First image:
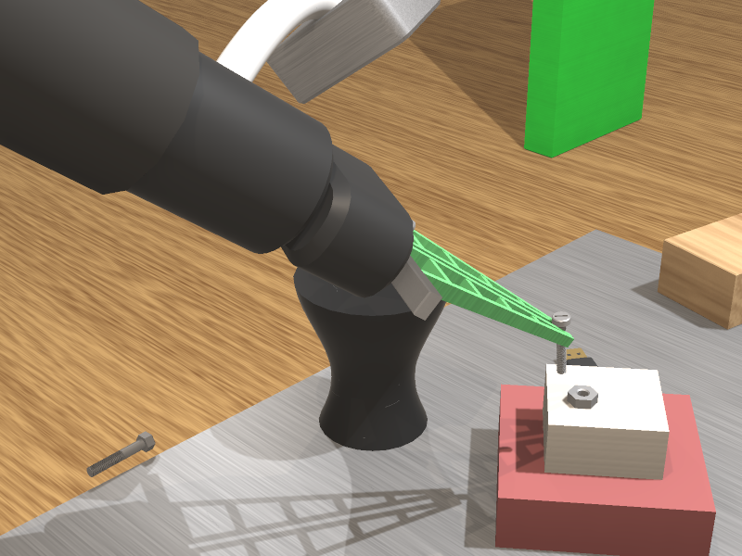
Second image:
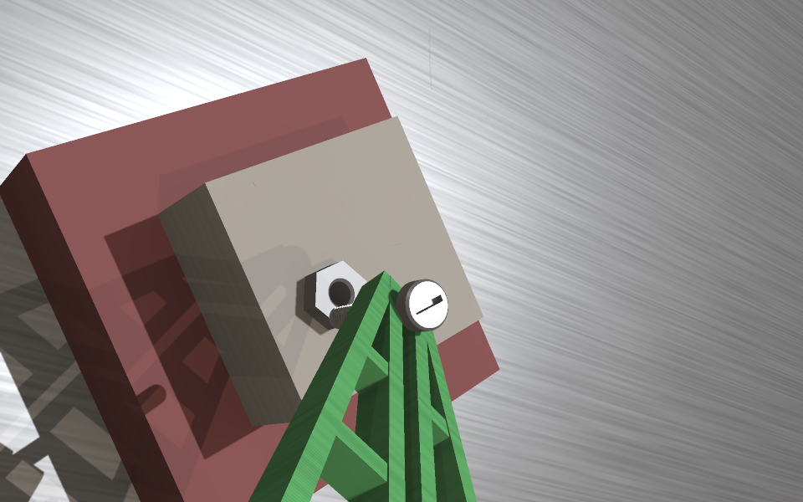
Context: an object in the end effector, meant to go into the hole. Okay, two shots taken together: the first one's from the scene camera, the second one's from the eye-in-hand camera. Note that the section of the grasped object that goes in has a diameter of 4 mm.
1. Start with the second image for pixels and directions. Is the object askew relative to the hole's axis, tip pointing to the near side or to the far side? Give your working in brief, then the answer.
If it were straight, the object would be seen about 33° from end-on
It's seen about 29° from end-on
Its rear end leans 33 - 29 = 4° to the near side, so its tip points to the far side
Answer: Far side
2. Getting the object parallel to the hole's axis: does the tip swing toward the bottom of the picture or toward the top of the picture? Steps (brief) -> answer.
Tip at (338, 317)
20 mm back along its center line: (401, 308)
If it were straight, that would be at (406, 299)
The difference has a component of 7.4 px toward the bottom of the picture
At about 6.57 px/mm, that's 7.4 / 6.57 = 1.1 mm
Its rear end leans asin(1.1 / 20) = 3° that way, so its tip points toward the top of the picture
Answer: Down
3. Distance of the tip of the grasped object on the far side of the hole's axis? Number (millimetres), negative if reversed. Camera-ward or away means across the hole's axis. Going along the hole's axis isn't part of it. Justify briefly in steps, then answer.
The second image: tip at (338, 317), hole at (341, 293)
The first image: tip at (561, 371), hole at (583, 392)
Let g be the gap along the axis, d the offset away from the second image's camera, and s the offset downward in the second image
s ≈ 4.1 mm
In the second image it looks -1.7 mm out along the axis: 0.55 g + 0.84 d - 0.02 s = -1.7
In the first image it looks 7.5 mm out along the axis: 0.84 g - 0.03 d - 0.54 s = 7.5
Solving: g = 11.2 mm, d = -9.3 mm
Answer: -9.3
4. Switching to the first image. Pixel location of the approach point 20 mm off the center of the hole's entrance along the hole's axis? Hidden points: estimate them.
(586, 351)
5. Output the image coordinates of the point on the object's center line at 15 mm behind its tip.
(561, 341)
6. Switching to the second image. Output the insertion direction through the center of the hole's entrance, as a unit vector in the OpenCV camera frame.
[-0.58, 0.20, 0.79]
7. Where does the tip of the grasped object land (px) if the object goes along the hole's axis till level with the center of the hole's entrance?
(306, 326)
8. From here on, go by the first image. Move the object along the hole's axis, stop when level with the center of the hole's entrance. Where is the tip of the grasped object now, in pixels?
(559, 394)
